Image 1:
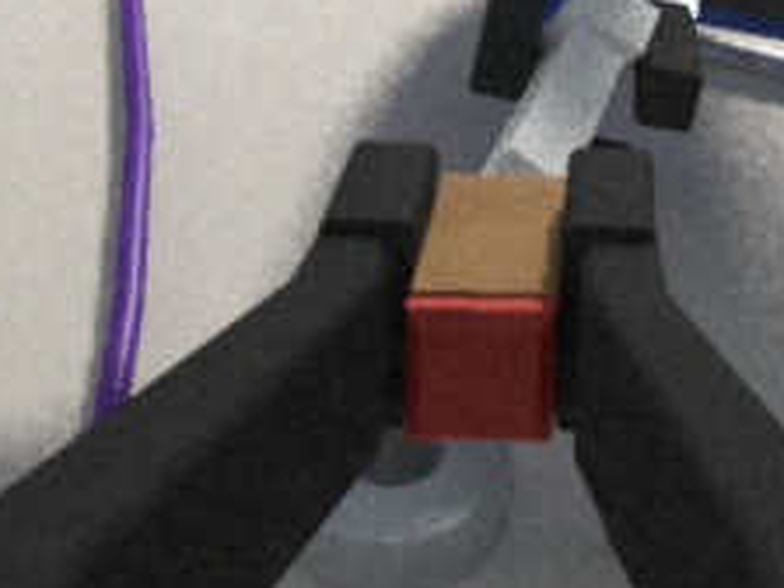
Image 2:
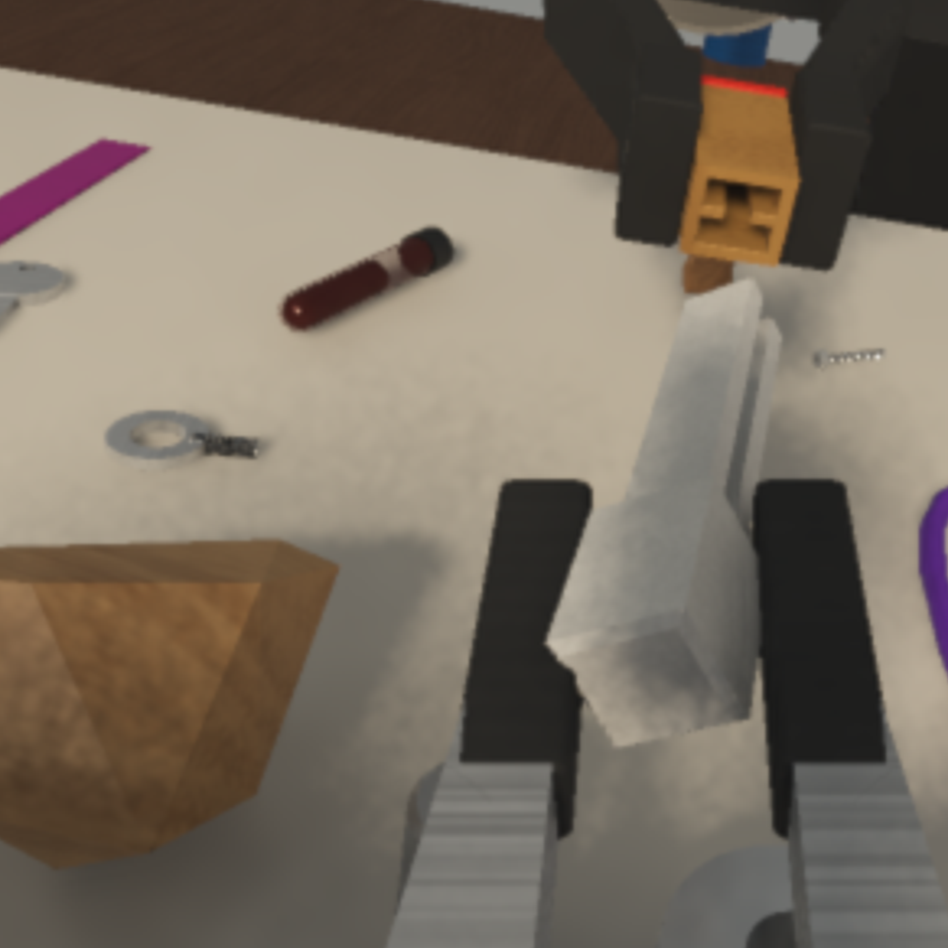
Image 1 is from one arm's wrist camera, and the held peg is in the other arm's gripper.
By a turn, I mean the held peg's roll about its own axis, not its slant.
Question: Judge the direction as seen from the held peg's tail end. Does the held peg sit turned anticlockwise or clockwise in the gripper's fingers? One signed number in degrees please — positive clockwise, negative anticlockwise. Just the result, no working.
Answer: -26

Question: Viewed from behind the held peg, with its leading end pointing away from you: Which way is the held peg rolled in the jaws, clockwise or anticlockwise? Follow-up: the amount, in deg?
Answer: Anticlockwise, 26°

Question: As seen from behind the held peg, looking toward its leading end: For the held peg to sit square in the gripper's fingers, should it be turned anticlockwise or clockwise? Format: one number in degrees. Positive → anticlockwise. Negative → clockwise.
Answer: -26

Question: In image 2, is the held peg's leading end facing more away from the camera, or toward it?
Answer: Away

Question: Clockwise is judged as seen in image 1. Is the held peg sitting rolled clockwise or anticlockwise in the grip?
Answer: Clockwise
